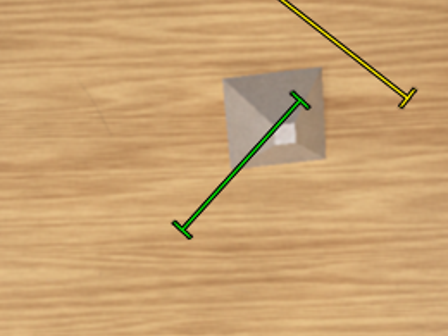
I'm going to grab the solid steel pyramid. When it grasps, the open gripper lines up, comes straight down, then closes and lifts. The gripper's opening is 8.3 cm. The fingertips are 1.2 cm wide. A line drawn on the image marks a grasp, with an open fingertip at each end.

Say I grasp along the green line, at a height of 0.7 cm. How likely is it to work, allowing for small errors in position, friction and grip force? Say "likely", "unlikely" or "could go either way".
unlikely
